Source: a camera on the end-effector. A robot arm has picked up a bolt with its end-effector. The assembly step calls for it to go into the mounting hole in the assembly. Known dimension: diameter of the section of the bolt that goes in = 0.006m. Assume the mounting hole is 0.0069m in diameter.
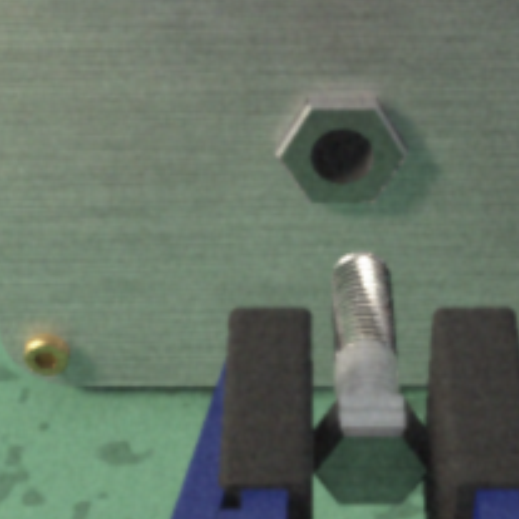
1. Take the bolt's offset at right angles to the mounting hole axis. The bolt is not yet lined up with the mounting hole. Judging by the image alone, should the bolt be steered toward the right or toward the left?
Toward the left

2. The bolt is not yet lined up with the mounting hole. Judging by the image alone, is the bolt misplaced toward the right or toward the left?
Toward the right

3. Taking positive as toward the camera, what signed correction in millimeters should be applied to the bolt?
+2.4 mm

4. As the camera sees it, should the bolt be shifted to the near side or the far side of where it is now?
the near side
